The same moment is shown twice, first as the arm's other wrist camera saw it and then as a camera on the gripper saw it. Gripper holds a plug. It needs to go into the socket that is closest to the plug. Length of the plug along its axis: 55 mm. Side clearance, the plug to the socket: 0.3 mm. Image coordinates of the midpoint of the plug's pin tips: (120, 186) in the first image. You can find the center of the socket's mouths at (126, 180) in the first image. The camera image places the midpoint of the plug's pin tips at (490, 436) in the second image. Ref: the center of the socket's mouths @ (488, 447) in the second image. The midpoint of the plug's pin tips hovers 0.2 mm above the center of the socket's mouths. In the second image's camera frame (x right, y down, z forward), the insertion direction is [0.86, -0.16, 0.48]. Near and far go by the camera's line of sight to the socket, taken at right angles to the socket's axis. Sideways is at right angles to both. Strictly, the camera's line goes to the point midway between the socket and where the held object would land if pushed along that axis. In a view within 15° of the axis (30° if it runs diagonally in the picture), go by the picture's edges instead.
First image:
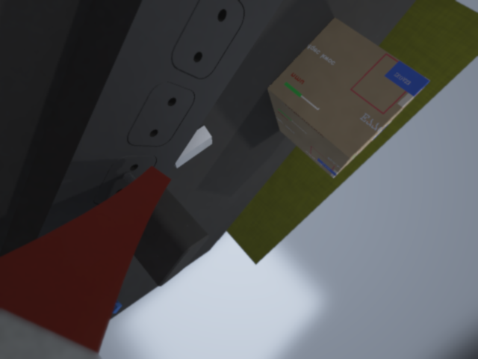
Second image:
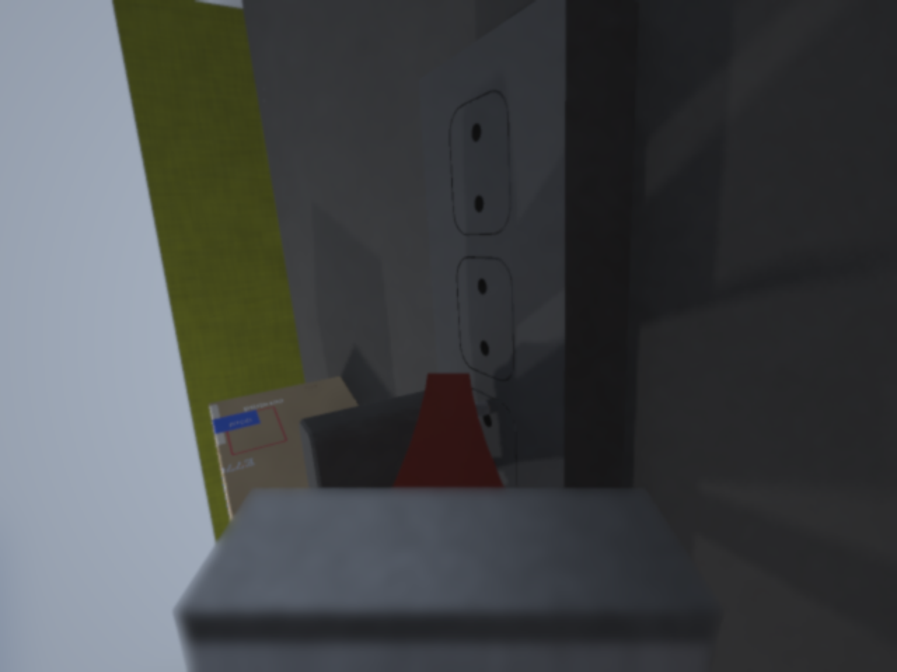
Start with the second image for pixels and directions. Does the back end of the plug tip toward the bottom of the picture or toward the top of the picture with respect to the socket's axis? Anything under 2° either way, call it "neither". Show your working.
Leading end at (490, 436)
50 mm back along its center line: (333, 483)
If it were straight, that would be at (336, 486)
The difference has a component of 4.1 px toward the top of the picture
At about 3.85 px/mm, that's 4.1 / 3.85 = 1.1 mm
Its back end leans asin(1.1 / 50) = 1° that way, so its leading end points toward the bottom of the picture
=> neither

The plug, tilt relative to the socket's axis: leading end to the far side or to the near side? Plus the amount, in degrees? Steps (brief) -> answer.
If it were straight, the plug would be seen about 59° from end-on
It's seen about 62° from end-on
Its back end leans 62 - 59 = 3° to the far side, so its leading end points to the near side
=> 3° to the near side

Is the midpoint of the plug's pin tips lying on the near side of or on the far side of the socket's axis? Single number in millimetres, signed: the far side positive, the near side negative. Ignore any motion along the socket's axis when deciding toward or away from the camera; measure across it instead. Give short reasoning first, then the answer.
The second image: leading end at (490, 436), socket at (488, 447)
The first image: leading end at (120, 186), socket at (126, 180)
Let g be the gap along the axis, d the offset away from the second image's camera, and s the offset downward in the second image
s ≈ -3.1 mm
In the second image it looks -1.7 mm out along the axis: 0.87 g + 0.5 d + 0.01 s = -1.7
In the first image it looks -4.6 mm across the axis (right is positive): 0.96 d + 0.26 s = -4.6
Solving: g = 0.4 mm, d = -4.0 mm
=> -4.0

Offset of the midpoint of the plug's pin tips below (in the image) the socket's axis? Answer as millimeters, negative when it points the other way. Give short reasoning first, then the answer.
Leading end at (490, 436), socket at (488, 447)
Gap along the axis ≈ 0.2 mm
Pushed straight in, it lands at (490, 435)
Its miss has a component of 10.1 px toward the top of the picture
Scale that way ≈ 3.21 px/mm
Offset = 10.1 / 3.21 = 3.1 mm
=> -3.1

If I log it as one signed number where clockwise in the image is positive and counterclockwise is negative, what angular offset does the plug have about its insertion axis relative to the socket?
-6°

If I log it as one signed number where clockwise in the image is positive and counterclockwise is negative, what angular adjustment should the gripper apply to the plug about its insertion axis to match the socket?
6°

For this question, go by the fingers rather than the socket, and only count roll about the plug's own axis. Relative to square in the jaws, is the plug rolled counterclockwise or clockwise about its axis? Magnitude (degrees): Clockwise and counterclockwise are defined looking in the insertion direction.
12° counterclockwise
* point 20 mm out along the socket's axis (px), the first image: (147, 205)
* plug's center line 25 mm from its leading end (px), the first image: (148, 218)
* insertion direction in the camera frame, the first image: [-0.67, -0.69, 0.27]
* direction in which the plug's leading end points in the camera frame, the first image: [-0.69, -0.68, 0.23]
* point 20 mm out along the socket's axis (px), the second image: (434, 465)
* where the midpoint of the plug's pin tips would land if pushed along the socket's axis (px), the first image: (120, 186)

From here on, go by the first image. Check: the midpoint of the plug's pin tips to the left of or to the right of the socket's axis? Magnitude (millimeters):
4.5 mm left

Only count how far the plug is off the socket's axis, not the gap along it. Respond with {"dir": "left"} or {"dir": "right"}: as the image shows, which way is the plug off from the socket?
{"dir": "left"}
